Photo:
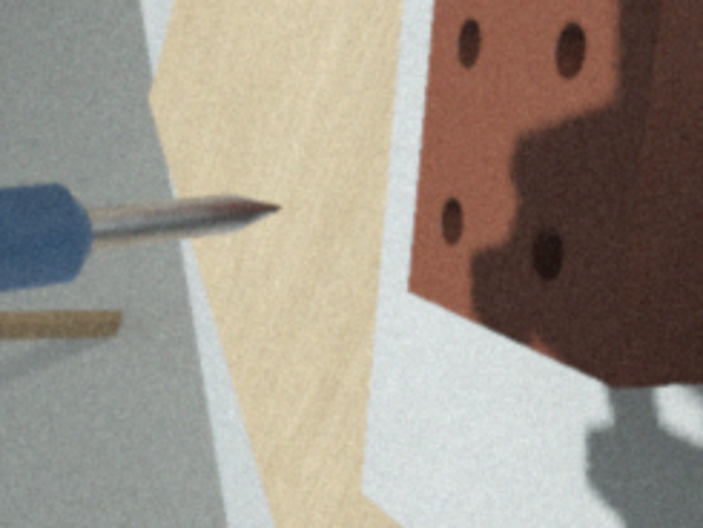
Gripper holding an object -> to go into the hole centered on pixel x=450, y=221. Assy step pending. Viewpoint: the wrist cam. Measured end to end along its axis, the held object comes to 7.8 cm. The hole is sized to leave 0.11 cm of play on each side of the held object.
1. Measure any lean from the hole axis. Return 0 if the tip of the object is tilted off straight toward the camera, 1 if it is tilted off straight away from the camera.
1
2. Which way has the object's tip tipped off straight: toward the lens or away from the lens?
Away from the lens, by 15°.
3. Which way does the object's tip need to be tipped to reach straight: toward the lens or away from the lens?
Toward the lens, by 15°.
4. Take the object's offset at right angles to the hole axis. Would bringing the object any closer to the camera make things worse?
Yes
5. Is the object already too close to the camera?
Yes
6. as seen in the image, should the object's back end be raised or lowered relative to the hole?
it should be raised.
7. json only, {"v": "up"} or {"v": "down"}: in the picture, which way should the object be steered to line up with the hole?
{"v": "down"}
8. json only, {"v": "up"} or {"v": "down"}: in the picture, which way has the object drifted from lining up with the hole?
{"v": "up"}
